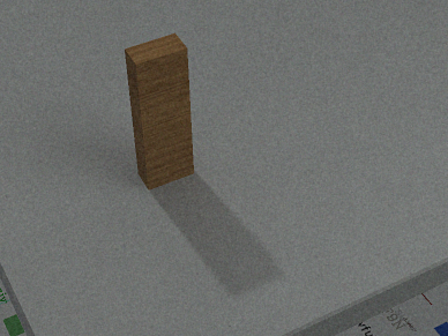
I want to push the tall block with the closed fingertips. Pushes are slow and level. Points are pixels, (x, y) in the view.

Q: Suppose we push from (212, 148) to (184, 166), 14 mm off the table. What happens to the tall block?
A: It slides, and turns clockwise by about 35° (seen from above).
